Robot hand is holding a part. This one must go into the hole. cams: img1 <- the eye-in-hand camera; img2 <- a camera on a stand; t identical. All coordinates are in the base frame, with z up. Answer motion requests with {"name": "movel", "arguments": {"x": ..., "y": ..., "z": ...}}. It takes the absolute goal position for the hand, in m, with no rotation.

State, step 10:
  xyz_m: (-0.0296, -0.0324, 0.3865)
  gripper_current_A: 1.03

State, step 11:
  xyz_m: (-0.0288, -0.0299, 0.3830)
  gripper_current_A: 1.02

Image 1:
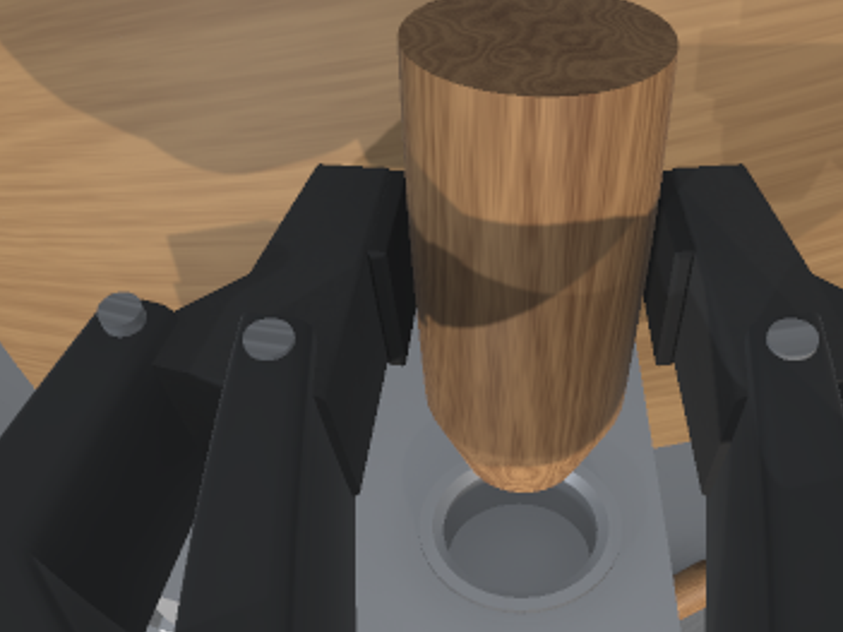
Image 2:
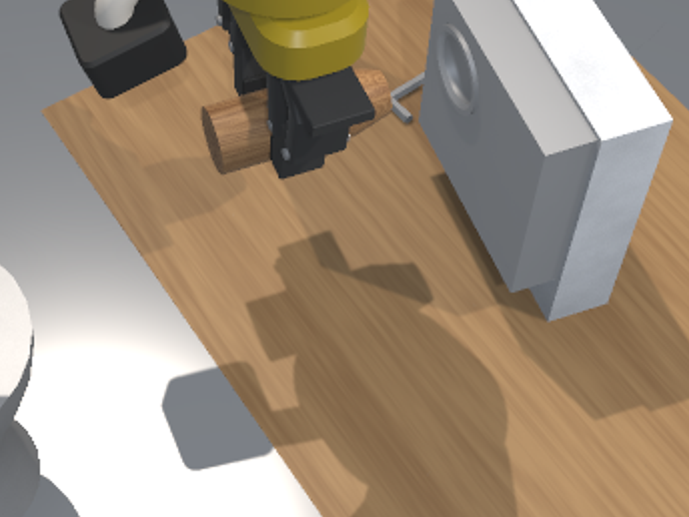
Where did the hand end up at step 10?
(-0.0296, -0.0324, 0.3865)
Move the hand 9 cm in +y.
{"name": "movel", "arguments": {"x": -0.0288, "y": 0.0601, "z": 0.3830}}
